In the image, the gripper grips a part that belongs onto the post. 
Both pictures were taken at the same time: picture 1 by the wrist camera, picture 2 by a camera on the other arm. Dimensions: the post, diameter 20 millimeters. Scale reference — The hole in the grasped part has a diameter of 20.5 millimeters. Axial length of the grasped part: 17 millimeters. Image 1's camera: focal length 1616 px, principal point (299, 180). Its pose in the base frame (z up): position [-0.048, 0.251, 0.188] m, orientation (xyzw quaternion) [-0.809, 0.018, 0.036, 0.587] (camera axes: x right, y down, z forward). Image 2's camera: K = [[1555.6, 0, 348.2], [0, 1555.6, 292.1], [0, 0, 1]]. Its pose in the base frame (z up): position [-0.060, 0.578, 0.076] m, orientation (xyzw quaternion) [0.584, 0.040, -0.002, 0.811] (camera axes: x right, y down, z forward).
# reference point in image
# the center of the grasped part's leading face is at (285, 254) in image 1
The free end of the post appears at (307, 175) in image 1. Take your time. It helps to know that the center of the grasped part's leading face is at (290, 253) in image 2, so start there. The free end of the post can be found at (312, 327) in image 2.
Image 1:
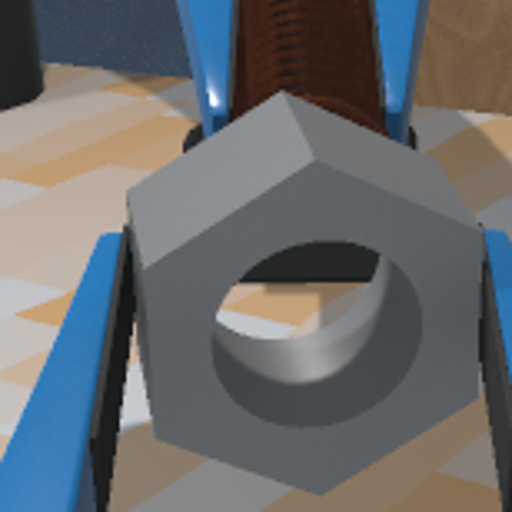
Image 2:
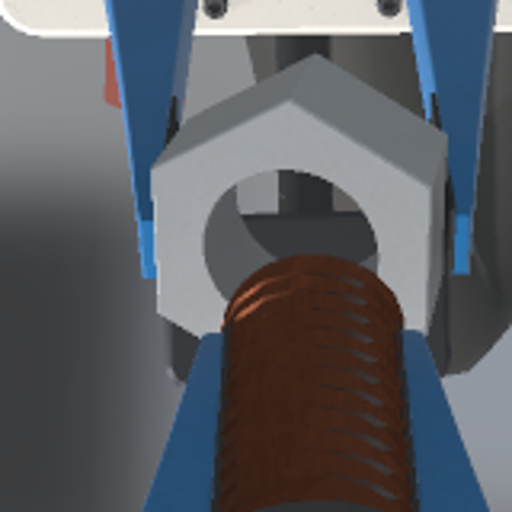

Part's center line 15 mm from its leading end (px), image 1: (313, 326)
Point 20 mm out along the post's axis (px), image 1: (309, 280)
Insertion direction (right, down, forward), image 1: [-0.01, -0.53, 0.85]
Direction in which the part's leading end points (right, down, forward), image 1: [-0.19, -0.42, 0.89]
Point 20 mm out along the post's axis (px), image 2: (311, 233)
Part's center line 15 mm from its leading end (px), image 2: (313, 203)
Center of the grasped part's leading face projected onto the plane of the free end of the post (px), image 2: (289, 322)
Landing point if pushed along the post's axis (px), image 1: (285, 181)

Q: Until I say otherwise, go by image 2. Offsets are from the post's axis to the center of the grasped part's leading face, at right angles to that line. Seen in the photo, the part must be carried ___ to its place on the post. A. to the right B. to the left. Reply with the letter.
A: A

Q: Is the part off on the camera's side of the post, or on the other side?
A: the camera's side

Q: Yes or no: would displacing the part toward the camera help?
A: No

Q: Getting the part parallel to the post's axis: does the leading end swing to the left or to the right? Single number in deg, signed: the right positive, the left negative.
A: 11

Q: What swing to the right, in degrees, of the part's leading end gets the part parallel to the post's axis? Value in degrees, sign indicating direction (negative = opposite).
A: 11

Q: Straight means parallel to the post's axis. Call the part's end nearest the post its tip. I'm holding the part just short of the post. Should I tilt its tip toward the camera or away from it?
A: Away from the camera.

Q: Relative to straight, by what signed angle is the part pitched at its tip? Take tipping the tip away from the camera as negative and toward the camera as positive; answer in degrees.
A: +6°

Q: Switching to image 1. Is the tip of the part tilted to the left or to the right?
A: The tip is tilted to the left.
